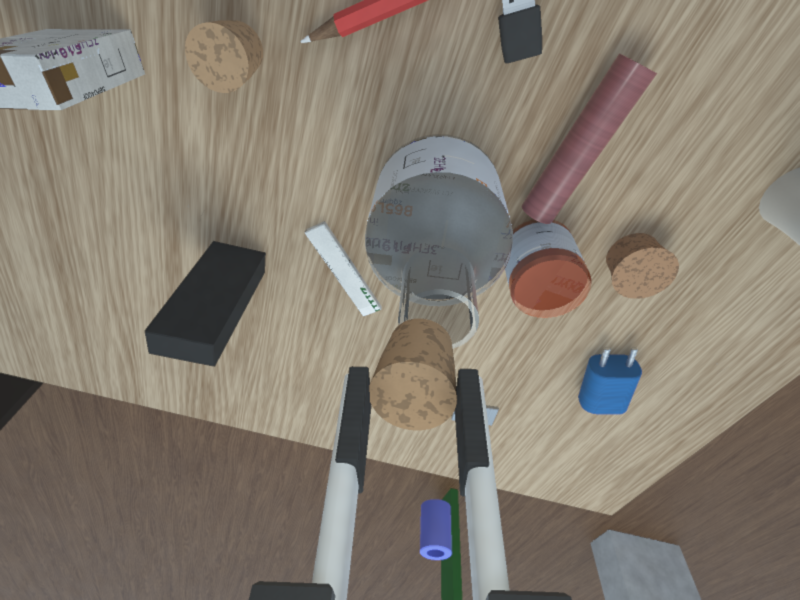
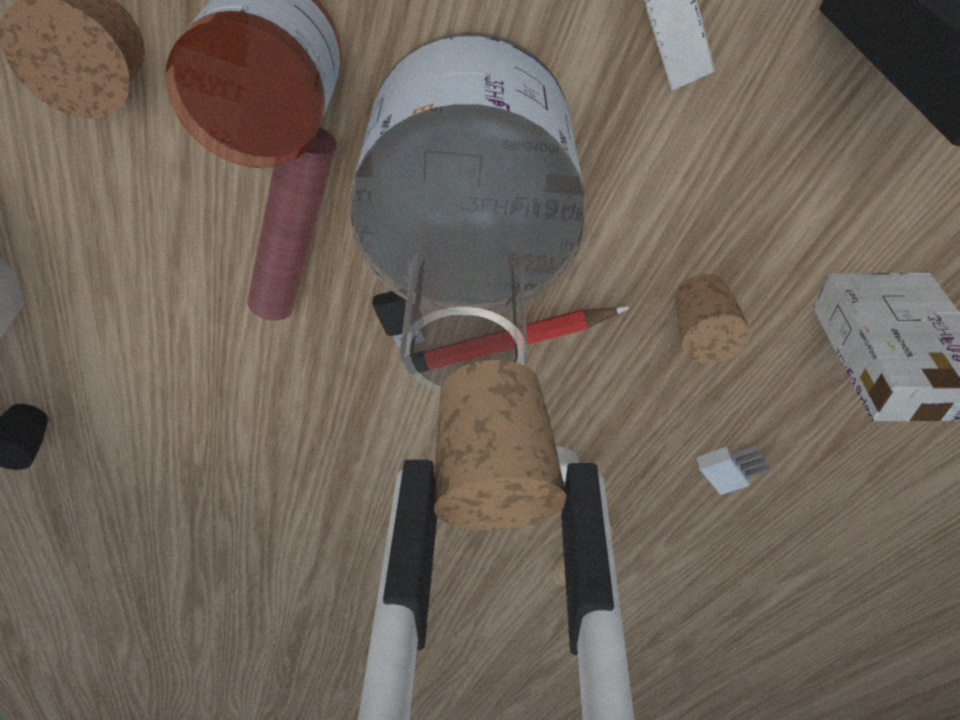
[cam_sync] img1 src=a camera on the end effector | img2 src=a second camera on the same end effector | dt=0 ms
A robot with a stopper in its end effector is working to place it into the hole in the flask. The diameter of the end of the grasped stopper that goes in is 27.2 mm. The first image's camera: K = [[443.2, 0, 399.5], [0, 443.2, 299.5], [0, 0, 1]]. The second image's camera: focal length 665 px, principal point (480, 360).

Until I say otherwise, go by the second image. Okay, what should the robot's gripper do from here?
Swing the stopper's tail end 4° left and 9° to the near side, pivoting on its leading end. Shift the stopper 6.6 mm left and 1.4 mm to the far side. Then guide it straight in.
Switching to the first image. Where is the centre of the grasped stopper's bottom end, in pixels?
(420, 345)
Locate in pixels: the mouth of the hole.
(438, 321)
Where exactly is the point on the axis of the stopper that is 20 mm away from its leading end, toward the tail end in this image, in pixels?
(415, 377)
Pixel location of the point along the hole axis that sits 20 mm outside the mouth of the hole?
(438, 357)
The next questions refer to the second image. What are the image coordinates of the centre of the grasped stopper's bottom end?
(490, 388)
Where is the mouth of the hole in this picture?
(463, 354)
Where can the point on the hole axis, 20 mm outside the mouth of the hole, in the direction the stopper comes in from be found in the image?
(462, 415)
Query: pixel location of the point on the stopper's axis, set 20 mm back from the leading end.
(496, 463)
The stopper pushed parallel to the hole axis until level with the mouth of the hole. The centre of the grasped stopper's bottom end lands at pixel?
(489, 351)
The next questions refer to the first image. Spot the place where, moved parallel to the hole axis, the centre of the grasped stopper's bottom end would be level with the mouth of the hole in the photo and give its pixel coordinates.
(421, 323)
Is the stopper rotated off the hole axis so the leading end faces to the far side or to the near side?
far side
